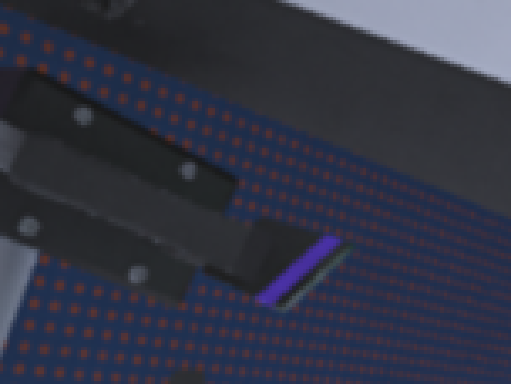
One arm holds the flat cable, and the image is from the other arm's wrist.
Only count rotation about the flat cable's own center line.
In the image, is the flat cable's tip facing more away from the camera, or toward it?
toward
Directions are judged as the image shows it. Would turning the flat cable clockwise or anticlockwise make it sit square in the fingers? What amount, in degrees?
25 degrees anticlockwise
